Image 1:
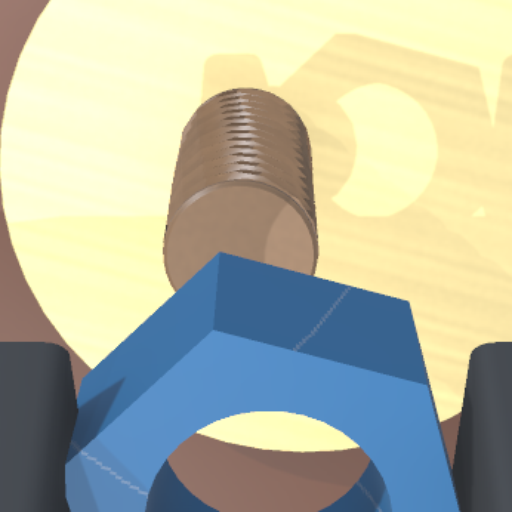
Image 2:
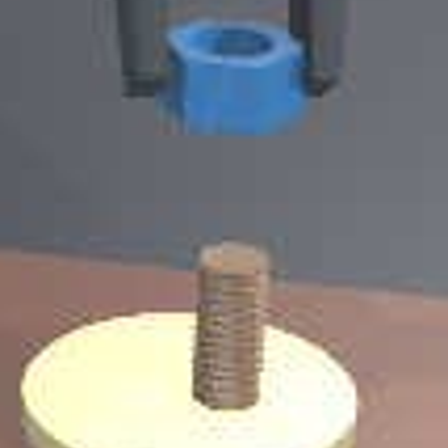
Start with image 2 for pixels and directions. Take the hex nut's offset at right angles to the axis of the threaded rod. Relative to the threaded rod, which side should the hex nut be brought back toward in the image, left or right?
Right
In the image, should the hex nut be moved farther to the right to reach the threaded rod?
Yes
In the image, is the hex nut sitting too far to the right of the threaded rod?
No
